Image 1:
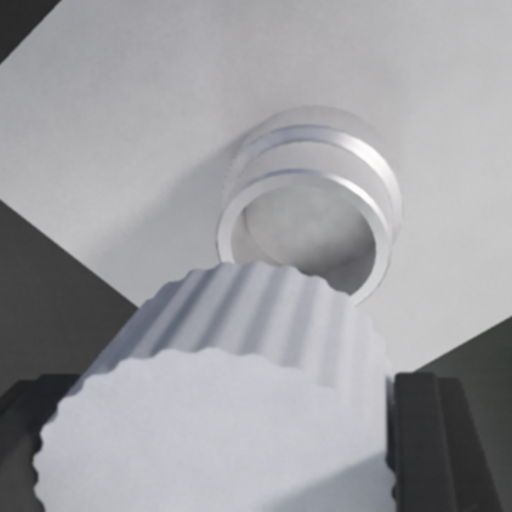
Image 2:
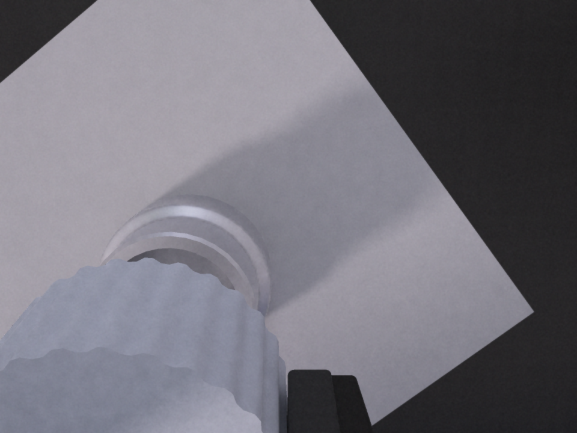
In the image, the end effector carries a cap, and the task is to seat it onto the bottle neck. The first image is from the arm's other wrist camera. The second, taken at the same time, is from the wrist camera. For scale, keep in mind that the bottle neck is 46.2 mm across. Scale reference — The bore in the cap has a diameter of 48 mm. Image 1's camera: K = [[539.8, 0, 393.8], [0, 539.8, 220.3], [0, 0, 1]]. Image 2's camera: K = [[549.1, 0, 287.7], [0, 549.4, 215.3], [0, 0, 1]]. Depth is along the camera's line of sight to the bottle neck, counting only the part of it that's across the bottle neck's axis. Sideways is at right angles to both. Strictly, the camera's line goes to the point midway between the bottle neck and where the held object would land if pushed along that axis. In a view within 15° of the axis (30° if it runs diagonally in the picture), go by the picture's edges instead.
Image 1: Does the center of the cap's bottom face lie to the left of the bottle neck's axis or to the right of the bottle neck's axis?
left

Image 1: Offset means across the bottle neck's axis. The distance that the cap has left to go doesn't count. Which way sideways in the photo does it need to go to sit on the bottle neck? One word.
right

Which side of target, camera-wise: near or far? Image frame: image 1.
Far.

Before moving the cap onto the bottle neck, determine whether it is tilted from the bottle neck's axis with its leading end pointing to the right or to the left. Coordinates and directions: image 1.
right

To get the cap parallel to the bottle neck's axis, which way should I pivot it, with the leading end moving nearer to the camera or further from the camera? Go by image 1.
nearer

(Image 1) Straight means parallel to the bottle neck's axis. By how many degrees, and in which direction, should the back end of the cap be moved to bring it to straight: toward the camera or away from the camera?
9°, away from the camera
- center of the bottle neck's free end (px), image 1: [304, 250]
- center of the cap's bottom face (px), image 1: [258, 383]
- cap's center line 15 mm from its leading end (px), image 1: [239, 439]
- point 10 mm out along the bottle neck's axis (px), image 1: [298, 272]
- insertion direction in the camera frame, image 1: [-0.02, -0.49, 0.87]
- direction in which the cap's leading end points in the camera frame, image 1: [-0.02, -0.35, 0.94]
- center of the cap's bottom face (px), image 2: [149, 382]
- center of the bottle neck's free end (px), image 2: [170, 316]
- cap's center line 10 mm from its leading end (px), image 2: [137, 418]
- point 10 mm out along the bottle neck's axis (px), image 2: [163, 331]
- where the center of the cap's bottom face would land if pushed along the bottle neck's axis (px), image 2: [184, 303]
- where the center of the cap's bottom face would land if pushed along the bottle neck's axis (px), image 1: [290, 261]

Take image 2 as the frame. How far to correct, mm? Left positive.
1.9 mm
